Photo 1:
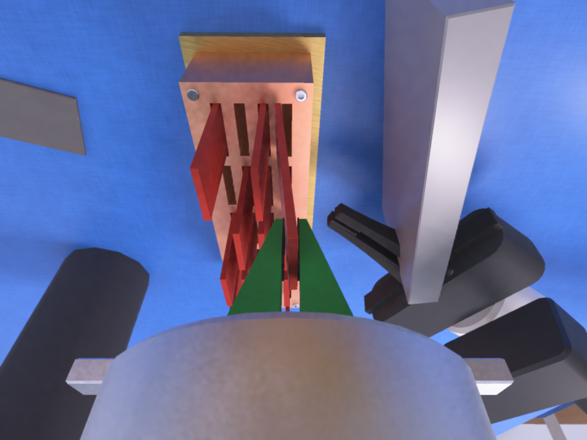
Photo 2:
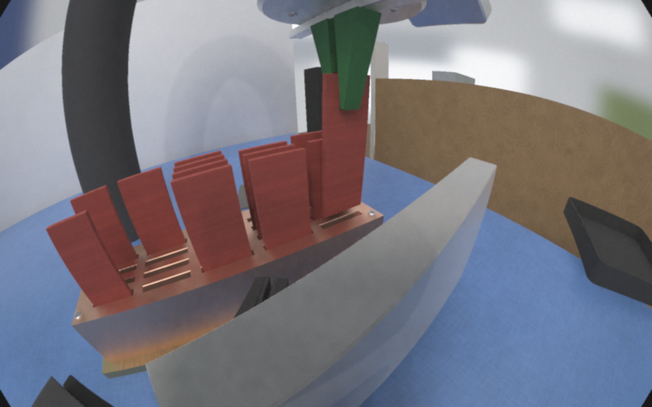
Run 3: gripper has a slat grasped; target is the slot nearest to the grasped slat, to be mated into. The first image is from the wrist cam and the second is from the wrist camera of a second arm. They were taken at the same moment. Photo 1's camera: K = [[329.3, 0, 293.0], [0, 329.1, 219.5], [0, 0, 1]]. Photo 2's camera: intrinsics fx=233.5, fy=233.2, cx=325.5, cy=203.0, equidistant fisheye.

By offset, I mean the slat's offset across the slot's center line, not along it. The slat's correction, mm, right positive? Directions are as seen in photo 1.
4.2 mm
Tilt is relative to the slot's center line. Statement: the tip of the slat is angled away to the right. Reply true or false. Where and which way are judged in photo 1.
false
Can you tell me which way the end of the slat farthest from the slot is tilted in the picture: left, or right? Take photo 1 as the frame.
Right
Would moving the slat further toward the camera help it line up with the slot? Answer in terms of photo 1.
No
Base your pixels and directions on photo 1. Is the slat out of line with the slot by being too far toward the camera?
Yes
